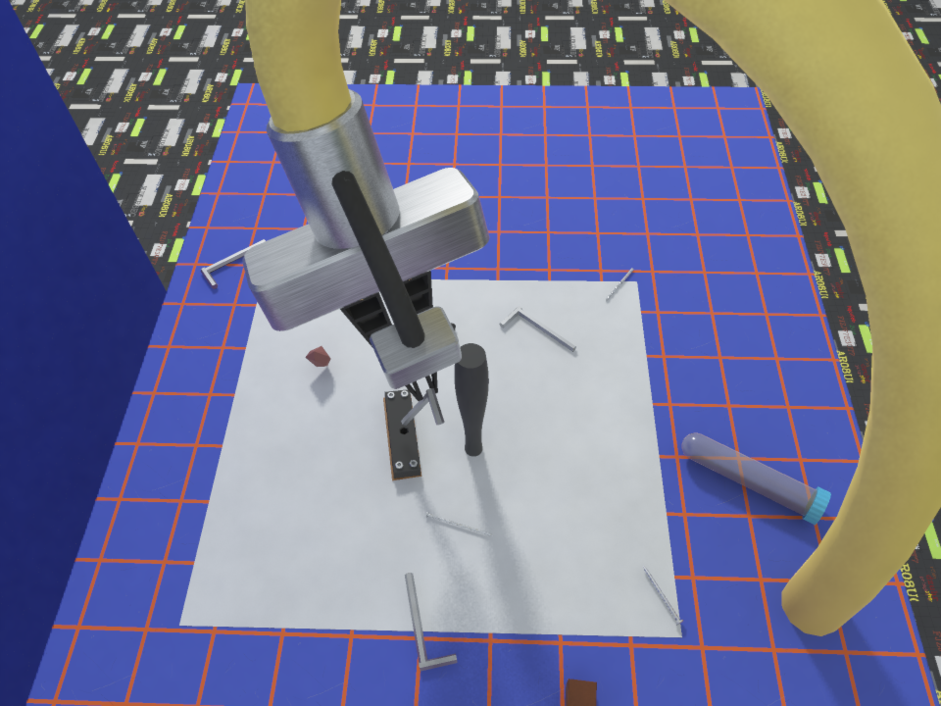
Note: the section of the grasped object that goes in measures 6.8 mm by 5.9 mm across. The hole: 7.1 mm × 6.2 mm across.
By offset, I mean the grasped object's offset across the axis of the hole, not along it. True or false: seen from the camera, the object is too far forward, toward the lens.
True

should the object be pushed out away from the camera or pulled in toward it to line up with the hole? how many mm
pushed out away from the camera, 4.4 mm

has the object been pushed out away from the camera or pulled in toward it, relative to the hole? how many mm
pulled in toward the camera, 4.4 mm

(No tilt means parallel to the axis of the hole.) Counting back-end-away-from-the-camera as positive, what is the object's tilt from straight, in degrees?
-12.1 degrees

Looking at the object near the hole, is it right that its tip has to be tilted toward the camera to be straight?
Yes

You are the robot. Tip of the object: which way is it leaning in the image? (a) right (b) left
b
